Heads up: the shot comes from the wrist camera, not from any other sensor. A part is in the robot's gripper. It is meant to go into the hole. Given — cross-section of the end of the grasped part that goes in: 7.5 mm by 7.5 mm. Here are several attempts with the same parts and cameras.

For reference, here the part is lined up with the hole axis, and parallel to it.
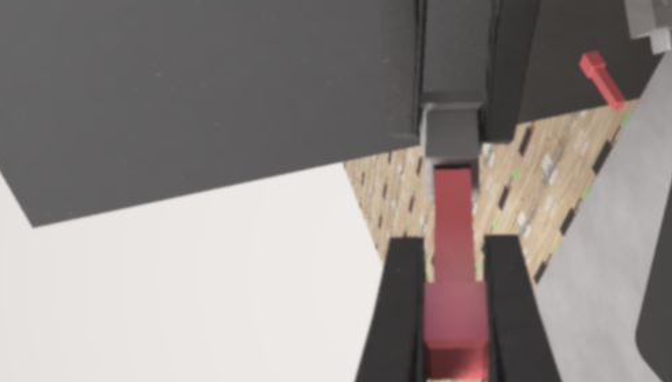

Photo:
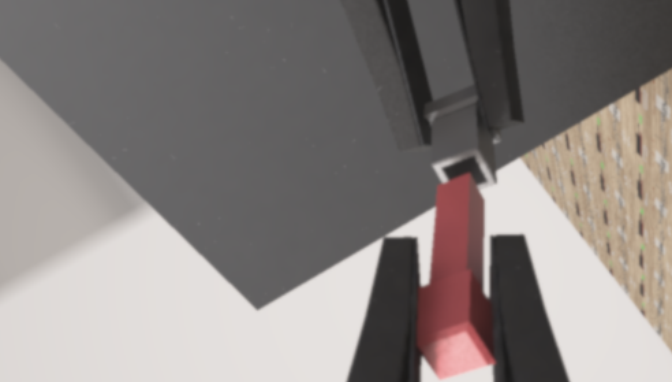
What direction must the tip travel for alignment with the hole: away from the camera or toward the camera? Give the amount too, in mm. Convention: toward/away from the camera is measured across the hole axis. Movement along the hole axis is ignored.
3.0 mm away
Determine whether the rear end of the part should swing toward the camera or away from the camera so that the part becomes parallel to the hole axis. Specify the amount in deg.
5 degrees away
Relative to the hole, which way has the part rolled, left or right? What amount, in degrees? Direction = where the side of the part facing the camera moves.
2 degrees left
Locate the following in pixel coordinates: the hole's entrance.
(464, 175)
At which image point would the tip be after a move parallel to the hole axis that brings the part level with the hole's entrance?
(460, 164)
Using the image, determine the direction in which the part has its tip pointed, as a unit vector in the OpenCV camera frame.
[0.04, -0.64, 0.76]

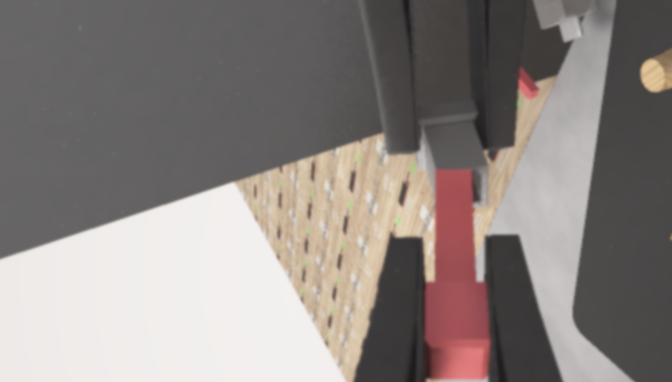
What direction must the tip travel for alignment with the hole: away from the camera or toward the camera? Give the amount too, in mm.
4.6 mm away
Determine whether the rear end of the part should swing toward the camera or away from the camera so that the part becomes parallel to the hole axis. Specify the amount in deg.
3 degrees away
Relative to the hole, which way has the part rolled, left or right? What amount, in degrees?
2 degrees right
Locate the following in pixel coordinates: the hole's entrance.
(463, 190)
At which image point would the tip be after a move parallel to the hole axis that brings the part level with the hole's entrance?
(450, 177)
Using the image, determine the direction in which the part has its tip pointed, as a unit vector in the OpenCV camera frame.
[-0.01, -0.71, 0.71]
